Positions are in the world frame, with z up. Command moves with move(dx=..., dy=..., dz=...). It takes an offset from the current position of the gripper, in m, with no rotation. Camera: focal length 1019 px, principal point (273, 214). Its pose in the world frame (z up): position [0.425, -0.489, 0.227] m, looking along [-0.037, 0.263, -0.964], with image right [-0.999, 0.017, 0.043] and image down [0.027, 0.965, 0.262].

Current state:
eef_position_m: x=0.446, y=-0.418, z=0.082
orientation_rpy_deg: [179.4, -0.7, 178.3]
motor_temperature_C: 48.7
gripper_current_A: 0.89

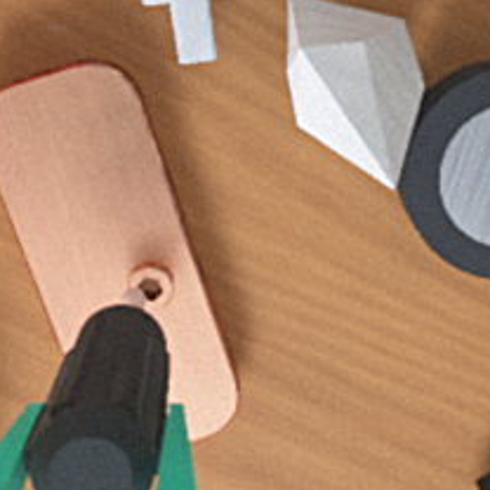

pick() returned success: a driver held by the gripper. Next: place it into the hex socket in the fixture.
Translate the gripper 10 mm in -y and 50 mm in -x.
move(dx=-0.050, dy=-0.010, dz=0.000)

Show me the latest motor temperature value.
48.7 C

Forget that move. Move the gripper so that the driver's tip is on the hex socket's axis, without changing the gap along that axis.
move(dx=-0.003, dy=0.002, dz=0.000)
